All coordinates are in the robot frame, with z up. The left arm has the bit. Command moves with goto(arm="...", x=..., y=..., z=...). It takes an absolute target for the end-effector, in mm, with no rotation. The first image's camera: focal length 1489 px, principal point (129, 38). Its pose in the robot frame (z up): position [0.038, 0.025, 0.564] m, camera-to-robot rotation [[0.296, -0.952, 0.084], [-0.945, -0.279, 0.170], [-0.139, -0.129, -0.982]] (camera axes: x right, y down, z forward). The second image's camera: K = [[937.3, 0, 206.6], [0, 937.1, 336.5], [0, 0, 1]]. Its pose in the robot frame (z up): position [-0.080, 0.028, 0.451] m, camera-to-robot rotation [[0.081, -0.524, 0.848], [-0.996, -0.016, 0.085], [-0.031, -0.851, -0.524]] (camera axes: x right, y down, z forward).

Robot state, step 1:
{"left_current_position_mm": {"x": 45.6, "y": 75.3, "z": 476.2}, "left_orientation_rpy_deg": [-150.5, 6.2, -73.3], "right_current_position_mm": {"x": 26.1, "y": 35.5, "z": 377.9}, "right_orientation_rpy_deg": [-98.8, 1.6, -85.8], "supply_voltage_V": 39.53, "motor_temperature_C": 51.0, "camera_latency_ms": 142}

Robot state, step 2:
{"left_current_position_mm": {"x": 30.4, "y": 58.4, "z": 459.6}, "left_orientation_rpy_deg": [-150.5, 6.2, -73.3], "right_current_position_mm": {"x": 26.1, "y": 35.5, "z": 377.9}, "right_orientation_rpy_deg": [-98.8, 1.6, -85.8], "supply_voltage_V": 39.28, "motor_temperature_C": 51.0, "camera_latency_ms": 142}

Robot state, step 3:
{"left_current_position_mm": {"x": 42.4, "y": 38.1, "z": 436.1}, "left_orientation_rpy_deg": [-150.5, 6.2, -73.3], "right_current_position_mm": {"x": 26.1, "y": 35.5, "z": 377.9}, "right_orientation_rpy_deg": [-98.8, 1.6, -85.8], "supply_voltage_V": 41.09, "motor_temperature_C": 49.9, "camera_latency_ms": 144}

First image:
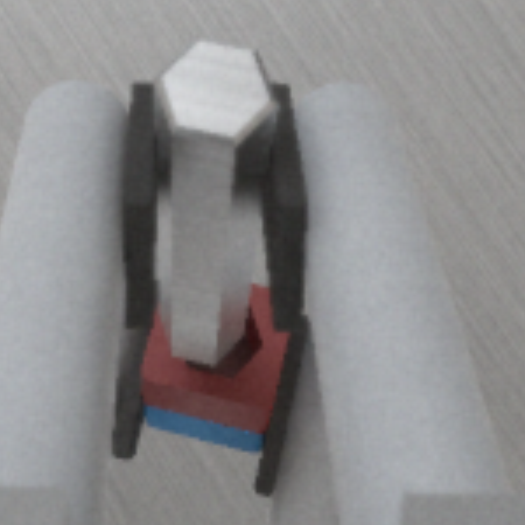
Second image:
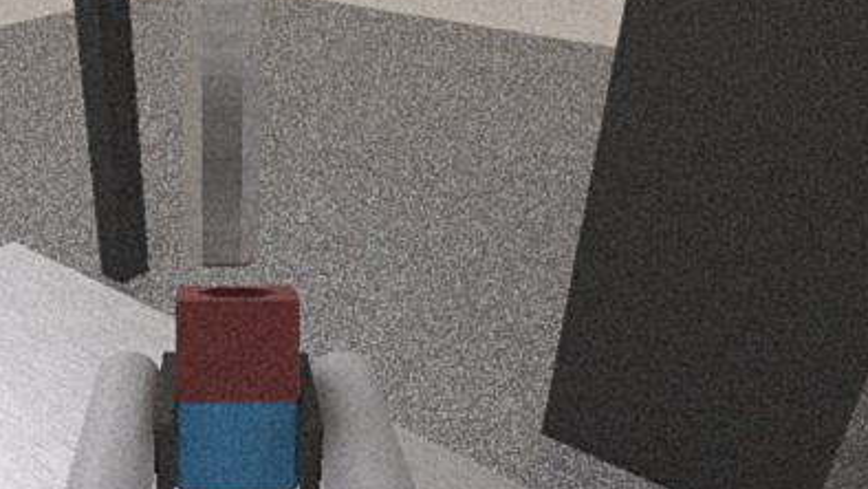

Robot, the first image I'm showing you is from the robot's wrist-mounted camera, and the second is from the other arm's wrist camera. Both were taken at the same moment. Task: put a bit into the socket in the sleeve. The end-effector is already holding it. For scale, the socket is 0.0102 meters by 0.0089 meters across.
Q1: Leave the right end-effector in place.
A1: goto(arm="right", x=26.1, y=35.5, z=377.9)
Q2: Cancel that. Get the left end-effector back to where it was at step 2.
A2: goto(arm="left", x=30.4, y=58.4, z=459.6)
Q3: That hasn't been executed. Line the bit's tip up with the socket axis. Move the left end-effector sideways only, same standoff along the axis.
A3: goto(arm="left", x=43.0, y=36.2, z=435.9)
